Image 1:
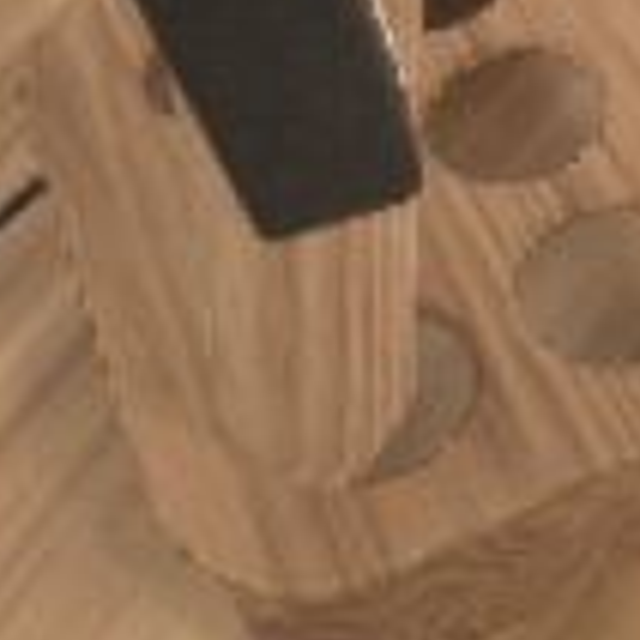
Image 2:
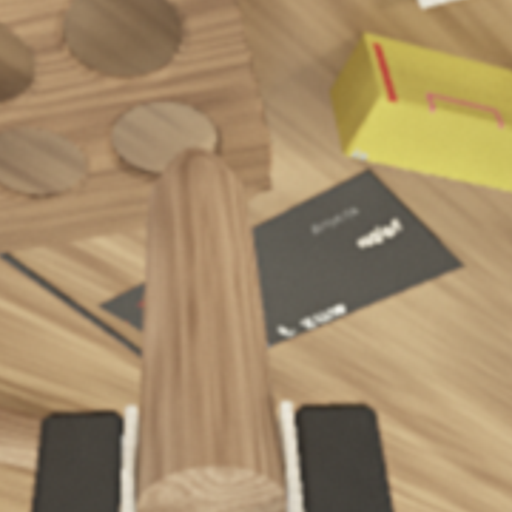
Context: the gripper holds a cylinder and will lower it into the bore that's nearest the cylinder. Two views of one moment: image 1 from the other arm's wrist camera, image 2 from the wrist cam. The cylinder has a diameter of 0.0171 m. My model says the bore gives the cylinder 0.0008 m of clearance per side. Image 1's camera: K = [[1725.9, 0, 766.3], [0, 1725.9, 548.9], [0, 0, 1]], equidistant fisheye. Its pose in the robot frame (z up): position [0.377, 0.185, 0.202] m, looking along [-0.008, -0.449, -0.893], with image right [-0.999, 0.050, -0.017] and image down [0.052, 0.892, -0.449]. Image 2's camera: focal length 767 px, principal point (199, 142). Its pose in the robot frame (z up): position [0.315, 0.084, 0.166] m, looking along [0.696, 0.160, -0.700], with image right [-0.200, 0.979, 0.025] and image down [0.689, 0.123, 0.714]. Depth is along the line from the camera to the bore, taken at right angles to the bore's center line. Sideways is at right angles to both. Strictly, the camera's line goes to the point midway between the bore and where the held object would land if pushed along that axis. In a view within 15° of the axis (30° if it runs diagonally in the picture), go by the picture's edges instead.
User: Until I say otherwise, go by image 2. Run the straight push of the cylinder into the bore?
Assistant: No. Tilt the cylinder's tail end 11 deg further from the camera, pivoting on its tip. Shift the cylinder 5.7 mm to the left and 5.4 mm nearer to the camera. Then guide it straight in.
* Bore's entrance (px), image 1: (371, 385)
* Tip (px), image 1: (319, 444)
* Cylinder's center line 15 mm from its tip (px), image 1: (311, 348)
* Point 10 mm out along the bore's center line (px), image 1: (347, 324)
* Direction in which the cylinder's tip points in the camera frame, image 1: [-0.18, 0.48, 0.86]
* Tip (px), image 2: (196, 169)
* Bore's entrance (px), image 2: (163, 144)
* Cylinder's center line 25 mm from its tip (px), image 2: (200, 264)
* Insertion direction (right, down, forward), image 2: [-0.02, -0.71, 0.70]
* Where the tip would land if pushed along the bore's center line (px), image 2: (195, 164)
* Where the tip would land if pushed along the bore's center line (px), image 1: (322, 450)
